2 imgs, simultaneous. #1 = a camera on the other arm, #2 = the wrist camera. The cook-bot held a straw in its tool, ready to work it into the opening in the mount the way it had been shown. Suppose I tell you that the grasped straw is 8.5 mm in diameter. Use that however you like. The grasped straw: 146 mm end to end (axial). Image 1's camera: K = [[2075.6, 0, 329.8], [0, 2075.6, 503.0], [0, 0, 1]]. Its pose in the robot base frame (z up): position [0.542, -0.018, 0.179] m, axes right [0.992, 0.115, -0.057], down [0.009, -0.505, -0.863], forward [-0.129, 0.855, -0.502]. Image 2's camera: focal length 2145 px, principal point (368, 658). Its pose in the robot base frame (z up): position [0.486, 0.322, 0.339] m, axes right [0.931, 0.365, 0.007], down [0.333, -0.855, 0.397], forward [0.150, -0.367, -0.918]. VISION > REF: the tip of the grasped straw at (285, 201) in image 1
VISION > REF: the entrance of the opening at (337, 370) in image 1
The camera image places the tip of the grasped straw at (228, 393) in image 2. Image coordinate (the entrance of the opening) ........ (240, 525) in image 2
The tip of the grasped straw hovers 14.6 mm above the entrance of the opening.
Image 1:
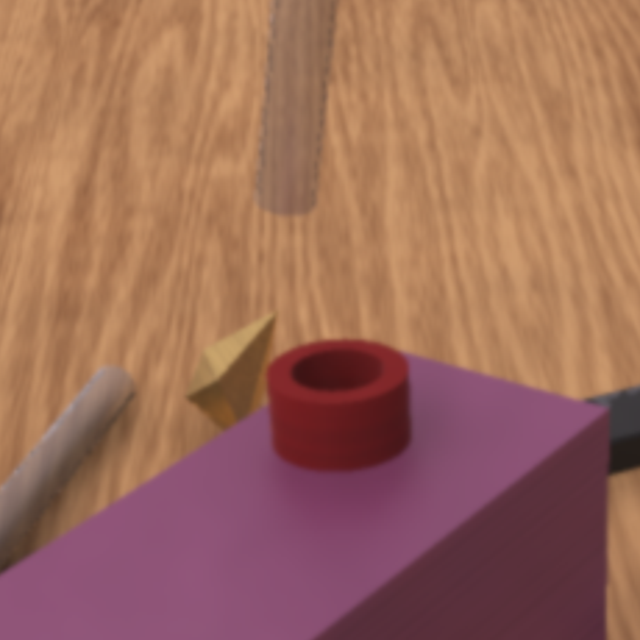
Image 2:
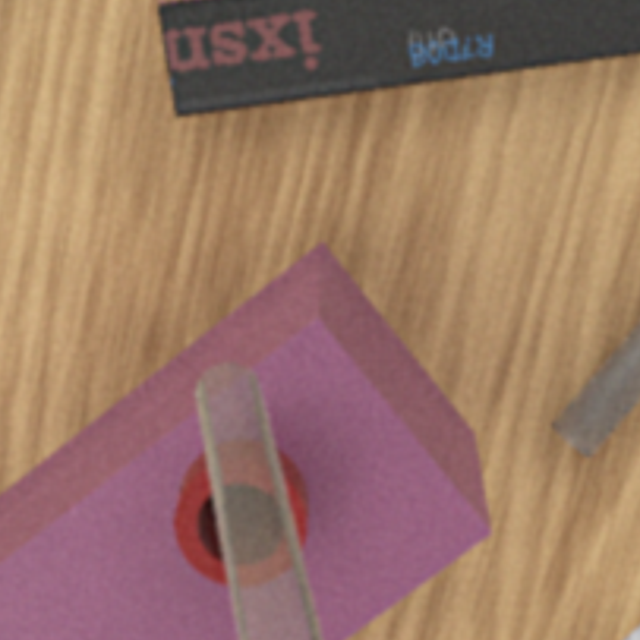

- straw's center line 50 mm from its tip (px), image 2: (266, 572)

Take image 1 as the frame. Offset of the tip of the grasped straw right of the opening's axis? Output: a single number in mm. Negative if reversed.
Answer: -5.4

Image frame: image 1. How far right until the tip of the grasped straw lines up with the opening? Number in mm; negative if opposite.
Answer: 5.4
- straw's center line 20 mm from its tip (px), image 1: (298, 63)

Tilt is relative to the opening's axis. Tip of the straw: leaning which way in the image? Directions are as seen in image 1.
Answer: Left

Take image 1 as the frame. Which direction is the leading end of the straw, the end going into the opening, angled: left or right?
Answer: left
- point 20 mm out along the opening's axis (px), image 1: (328, 226)
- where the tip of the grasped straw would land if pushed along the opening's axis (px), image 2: (234, 362)

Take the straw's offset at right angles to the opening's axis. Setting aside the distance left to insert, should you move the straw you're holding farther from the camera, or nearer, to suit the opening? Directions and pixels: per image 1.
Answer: Nearer
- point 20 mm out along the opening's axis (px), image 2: (233, 577)
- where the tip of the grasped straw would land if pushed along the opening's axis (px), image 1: (292, 300)
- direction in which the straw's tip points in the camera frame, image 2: [-0.14, -0.49, 0.86]

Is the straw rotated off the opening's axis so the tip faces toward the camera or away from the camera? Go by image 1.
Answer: away

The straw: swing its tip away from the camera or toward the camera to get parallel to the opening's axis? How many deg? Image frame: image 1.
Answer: toward, 5°

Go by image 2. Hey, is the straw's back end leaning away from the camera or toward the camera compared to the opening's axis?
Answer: away

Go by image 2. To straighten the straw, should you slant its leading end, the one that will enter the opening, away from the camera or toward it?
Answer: away
